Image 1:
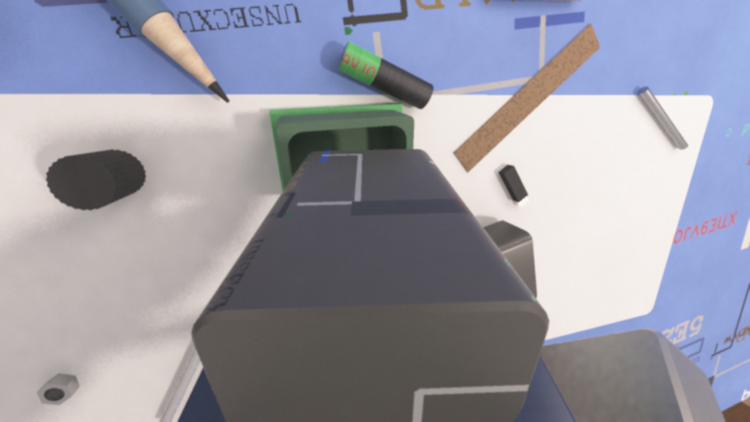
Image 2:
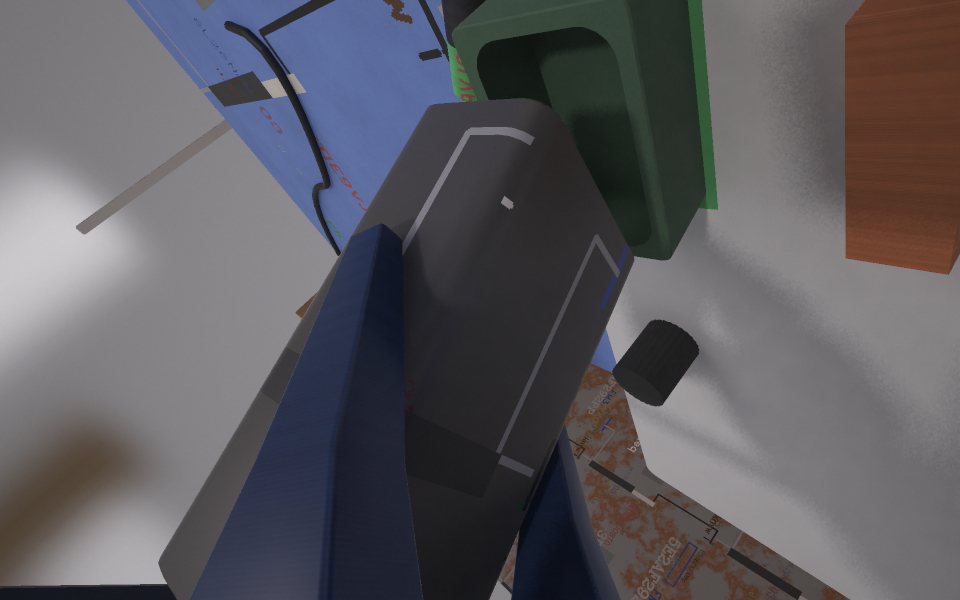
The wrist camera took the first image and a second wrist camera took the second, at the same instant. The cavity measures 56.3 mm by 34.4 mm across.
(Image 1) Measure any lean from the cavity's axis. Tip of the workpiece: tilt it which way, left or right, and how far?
14° to the left
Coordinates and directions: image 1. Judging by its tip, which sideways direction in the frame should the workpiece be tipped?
Left
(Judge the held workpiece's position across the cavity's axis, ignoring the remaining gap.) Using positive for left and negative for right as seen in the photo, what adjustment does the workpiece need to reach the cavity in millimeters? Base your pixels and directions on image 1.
+3.7 mm
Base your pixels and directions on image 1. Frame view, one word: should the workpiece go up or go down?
up
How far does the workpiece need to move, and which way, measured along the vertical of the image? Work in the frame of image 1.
3.9 mm toward the top
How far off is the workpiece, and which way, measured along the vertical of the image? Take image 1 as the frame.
3.9 mm toward the bottom
